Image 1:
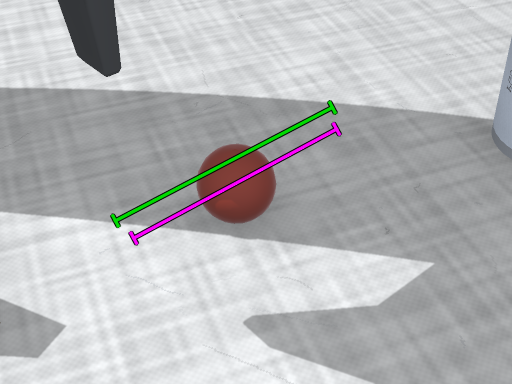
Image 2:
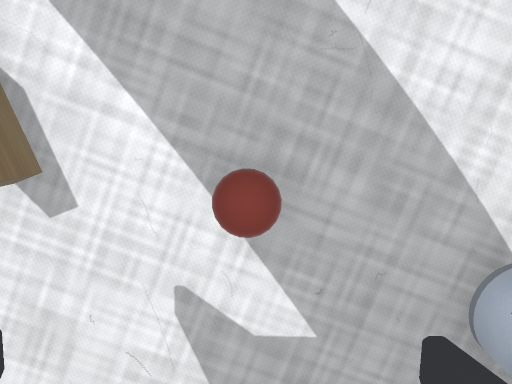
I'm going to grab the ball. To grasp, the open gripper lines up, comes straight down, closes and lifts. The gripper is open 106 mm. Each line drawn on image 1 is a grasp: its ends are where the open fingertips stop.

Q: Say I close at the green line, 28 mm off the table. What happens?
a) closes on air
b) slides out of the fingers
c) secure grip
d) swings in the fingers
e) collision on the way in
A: b
